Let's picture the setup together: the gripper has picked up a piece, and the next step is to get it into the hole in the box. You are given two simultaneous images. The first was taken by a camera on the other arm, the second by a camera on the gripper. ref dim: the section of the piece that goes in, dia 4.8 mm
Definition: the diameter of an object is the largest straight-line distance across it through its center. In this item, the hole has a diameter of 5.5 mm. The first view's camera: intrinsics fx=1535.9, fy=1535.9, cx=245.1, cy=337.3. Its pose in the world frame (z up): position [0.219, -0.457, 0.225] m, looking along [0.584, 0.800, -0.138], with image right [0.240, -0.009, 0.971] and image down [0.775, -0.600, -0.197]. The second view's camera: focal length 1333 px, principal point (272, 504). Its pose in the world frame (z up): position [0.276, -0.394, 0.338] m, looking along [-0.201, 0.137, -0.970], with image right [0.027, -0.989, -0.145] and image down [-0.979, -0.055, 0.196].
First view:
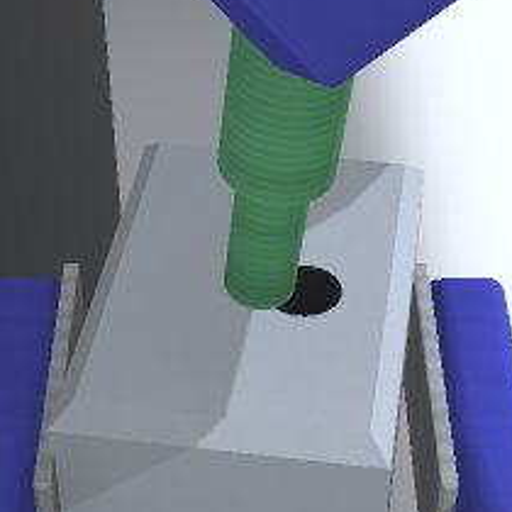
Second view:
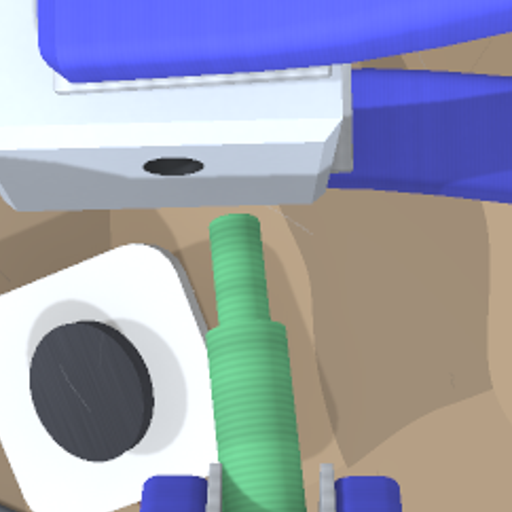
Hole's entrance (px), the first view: (303, 290)
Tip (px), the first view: (258, 285)
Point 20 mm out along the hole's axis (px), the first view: (310, 49)
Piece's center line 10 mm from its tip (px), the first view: (275, 173)
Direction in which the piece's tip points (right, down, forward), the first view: [-0.10, 0.67, 0.73]
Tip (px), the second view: (233, 222)
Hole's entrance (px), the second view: (173, 166)
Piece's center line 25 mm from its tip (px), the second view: (262, 484)
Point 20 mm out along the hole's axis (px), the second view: (180, 383)
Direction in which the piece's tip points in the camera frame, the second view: [-0.11, -0.98, 0.16]
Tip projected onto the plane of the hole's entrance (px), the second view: (232, 173)
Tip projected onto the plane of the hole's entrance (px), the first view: (258, 336)
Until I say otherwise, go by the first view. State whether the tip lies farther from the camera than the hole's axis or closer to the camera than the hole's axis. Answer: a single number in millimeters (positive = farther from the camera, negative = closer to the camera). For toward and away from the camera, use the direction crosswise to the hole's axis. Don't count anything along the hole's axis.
-5.0
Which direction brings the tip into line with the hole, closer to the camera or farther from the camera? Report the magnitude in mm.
Farther, 5.0 mm
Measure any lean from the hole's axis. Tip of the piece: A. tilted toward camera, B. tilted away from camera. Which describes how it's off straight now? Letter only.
B
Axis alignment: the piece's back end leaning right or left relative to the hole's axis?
Right
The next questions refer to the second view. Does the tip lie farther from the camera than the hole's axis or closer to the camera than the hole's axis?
Farther
